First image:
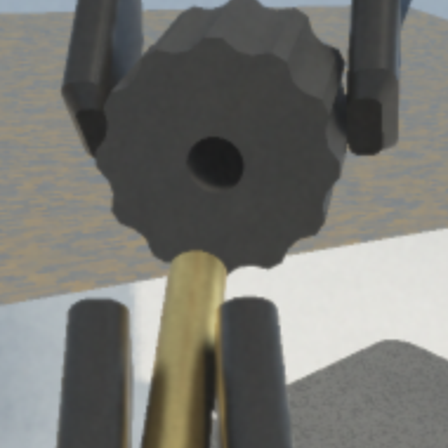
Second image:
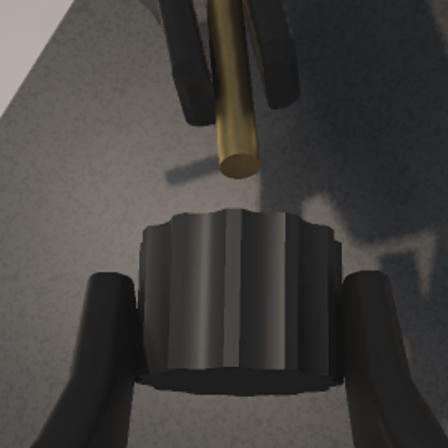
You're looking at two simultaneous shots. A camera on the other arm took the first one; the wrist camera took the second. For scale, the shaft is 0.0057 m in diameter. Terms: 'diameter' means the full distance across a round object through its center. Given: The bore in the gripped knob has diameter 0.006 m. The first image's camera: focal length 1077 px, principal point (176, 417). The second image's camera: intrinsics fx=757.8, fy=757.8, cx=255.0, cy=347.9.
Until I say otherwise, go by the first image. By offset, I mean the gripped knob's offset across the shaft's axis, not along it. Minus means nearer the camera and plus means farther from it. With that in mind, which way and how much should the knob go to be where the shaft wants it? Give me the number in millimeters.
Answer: +3.0 mm

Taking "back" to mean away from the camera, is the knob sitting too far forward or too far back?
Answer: too far forward

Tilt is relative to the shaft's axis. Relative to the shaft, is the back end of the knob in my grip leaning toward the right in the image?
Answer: Yes

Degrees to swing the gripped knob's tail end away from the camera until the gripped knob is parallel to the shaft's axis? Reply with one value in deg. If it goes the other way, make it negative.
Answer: -11

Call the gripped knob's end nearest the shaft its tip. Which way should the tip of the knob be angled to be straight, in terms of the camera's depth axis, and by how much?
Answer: Away from the camera, 11°
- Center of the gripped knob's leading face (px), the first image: (215, 165)
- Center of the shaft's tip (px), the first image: (197, 274)
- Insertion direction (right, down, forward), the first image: [-0.09, 0.72, -0.69]
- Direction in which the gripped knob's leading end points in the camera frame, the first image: [-0.21, 0.55, -0.81]
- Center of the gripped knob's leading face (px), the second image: (240, 245)
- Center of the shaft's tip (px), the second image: (239, 166)
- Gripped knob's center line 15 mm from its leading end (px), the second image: (238, 360)
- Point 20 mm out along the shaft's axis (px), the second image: (252, 294)
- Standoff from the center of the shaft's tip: 14.3 mm
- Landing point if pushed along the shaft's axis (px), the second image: (232, 153)
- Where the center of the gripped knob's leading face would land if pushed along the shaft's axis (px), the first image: (204, 250)
